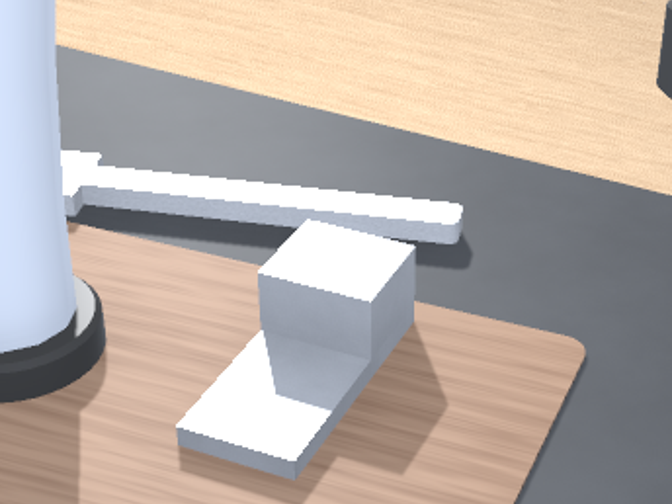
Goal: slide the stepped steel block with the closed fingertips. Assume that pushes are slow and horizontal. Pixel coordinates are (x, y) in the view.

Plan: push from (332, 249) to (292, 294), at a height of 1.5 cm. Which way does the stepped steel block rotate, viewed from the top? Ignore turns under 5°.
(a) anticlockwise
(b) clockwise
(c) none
a
